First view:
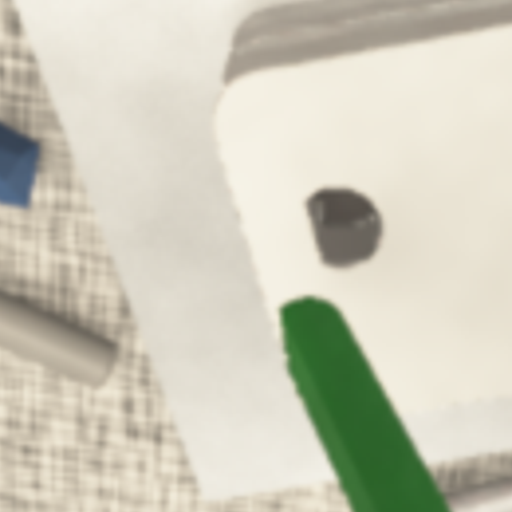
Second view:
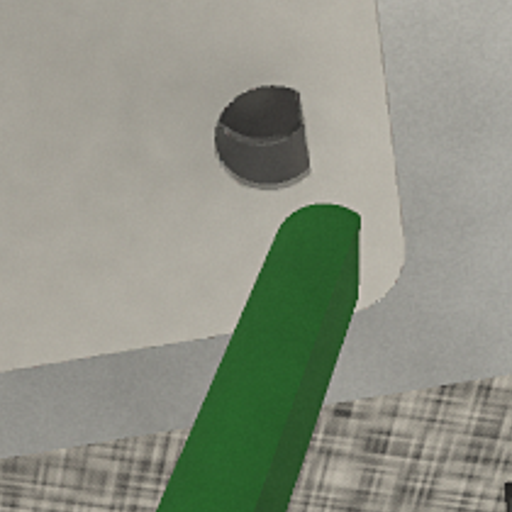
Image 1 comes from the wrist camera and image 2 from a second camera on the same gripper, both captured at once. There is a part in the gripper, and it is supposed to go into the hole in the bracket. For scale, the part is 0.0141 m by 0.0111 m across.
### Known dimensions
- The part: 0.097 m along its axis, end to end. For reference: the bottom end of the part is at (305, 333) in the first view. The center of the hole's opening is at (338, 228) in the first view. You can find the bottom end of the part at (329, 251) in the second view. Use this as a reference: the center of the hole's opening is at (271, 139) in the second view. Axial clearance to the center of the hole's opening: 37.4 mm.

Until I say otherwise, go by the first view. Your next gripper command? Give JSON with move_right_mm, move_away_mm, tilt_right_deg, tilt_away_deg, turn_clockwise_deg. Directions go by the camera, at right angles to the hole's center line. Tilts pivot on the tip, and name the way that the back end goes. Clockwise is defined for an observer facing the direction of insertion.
{"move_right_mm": 4.3, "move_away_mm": -1.4, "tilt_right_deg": -15, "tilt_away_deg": 4, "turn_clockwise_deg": -8}
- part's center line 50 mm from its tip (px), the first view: (385, 494)
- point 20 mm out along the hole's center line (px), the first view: (335, 279)
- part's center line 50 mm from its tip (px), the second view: (247, 467)
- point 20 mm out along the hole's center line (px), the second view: (282, 198)
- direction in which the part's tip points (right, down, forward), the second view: [0.21, -0.55, 0.81]
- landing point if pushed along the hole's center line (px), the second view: (302, 134)
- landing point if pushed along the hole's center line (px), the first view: (314, 232)
